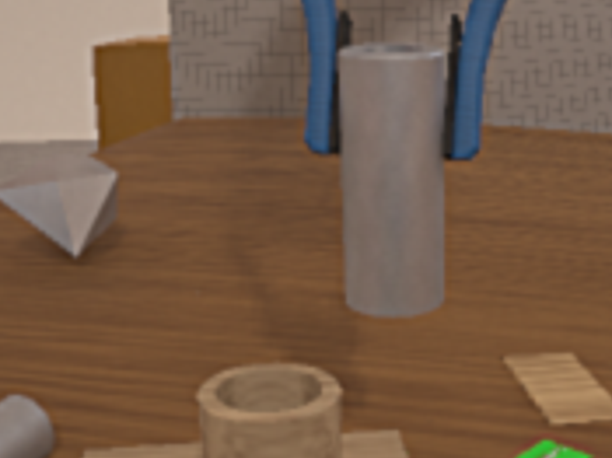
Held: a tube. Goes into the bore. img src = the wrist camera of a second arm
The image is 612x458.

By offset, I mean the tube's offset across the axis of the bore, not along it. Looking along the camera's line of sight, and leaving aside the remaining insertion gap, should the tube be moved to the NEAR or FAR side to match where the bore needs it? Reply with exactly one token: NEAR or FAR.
NEAR
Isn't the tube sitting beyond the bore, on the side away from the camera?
Yes
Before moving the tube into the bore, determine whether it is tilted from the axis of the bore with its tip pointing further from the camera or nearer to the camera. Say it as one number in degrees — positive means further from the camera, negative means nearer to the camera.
3
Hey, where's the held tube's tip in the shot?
(394, 297)
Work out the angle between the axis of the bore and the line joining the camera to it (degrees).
66 degrees
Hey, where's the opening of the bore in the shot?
(268, 389)
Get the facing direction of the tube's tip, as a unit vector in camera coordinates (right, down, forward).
[0.02, 0.86, 0.51]
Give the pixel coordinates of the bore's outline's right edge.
(322, 388)
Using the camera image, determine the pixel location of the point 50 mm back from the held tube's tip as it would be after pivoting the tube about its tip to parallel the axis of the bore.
(396, 67)
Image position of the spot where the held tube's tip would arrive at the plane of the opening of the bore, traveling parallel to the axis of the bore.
(393, 345)
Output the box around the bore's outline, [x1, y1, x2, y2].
[215, 368, 322, 412]
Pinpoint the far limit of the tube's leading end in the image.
(391, 280)
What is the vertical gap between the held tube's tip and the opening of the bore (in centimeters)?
1.11 cm
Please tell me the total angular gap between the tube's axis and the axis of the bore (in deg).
4 degrees
